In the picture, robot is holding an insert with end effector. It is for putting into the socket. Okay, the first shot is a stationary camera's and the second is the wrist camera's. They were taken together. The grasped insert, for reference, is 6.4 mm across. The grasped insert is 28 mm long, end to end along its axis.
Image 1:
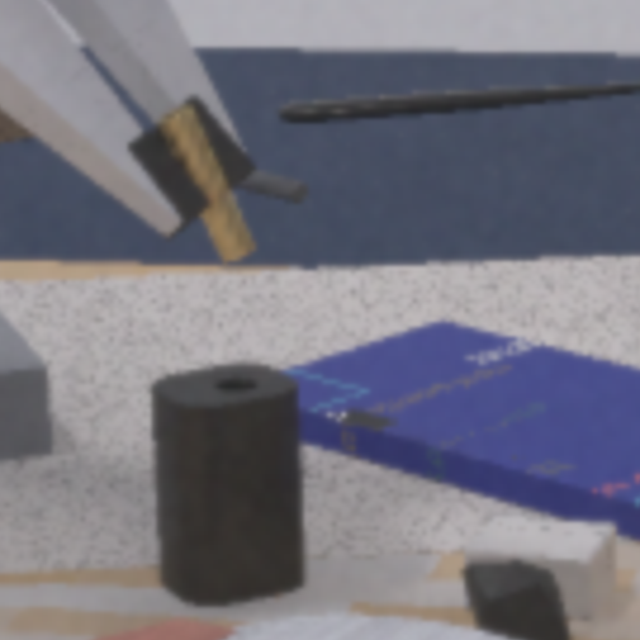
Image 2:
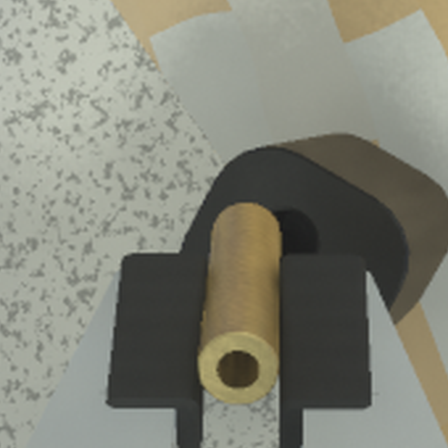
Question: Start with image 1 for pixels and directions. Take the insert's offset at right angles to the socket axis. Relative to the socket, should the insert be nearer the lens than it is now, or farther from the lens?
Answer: Farther
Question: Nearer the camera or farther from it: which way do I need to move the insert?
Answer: Farther from it.
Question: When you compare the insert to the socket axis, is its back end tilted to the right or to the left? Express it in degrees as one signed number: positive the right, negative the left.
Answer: -21
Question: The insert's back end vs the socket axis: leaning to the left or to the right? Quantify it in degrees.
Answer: 21° left
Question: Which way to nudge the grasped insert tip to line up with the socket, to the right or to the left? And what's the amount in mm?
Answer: 1.3 mm left
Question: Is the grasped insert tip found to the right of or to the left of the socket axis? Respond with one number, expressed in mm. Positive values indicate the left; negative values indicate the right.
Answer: -1.3
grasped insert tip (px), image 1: (238, 253)
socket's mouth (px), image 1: (236, 384)
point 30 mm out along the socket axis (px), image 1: (229, 221)
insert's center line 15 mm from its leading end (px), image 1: (204, 177)
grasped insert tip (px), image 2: (246, 234)
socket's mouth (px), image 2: (283, 243)
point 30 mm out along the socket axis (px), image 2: (203, 279)
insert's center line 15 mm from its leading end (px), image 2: (242, 301)
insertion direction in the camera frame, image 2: [0.24, -0.12, 0.96]
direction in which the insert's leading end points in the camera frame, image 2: [0.00, -0.39, 0.92]
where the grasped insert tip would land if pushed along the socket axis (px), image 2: (308, 210)
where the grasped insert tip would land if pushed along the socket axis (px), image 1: (244, 391)
